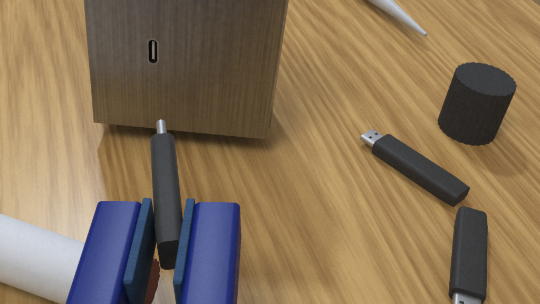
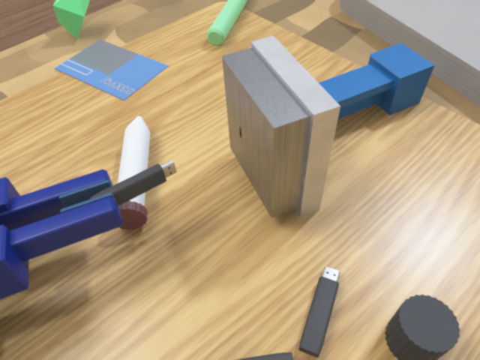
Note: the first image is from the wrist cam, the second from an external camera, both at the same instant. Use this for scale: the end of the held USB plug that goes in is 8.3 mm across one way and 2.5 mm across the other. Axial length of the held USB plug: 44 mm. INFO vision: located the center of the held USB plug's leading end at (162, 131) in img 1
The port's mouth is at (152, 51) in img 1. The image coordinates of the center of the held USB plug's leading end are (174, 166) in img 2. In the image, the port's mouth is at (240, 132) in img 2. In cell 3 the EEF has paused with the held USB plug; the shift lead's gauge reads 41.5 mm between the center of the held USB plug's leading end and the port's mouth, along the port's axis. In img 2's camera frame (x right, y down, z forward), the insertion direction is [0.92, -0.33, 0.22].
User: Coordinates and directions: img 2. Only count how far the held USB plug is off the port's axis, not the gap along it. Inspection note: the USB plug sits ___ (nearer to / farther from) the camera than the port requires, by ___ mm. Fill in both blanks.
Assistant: Nearer to, 6.6 mm

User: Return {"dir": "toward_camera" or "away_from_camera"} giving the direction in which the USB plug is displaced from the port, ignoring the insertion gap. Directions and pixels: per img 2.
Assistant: {"dir": "toward_camera"}

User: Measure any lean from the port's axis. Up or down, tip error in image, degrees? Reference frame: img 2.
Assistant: Up 8°

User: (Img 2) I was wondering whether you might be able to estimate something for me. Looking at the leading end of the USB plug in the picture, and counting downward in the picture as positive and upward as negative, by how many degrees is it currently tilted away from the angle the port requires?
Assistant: -8°

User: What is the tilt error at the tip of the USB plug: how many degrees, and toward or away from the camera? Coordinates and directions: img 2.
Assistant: 8° away from the camera

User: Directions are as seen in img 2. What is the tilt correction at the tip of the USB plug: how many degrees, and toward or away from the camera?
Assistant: 8° toward the camera

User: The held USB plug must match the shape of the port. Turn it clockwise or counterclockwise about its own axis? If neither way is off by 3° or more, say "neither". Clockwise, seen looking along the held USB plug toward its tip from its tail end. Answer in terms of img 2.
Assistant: Clockwise
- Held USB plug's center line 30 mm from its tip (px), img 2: (121, 193)

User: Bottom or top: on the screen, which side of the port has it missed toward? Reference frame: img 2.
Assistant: bottom

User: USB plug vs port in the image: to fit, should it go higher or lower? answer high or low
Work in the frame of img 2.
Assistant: high
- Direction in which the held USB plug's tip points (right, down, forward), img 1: [-0.18, -0.64, 0.74]
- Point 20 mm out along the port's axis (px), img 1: (142, 85)
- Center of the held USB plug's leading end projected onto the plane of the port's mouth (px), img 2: (246, 141)
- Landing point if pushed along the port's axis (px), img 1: (180, 52)
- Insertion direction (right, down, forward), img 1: [0.01, -0.64, 0.77]
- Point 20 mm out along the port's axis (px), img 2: (207, 143)
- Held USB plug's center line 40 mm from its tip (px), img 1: (170, 241)
